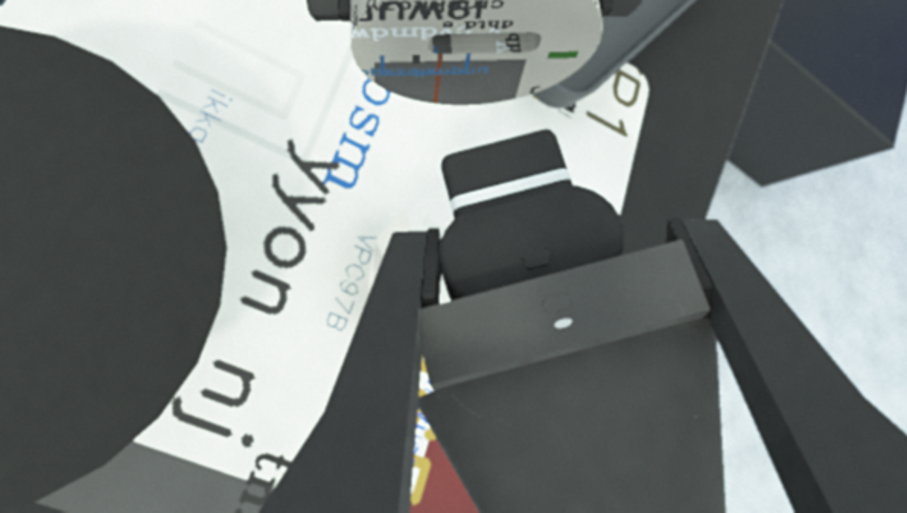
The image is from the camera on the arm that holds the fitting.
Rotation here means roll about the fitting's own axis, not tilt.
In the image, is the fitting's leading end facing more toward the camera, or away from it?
away
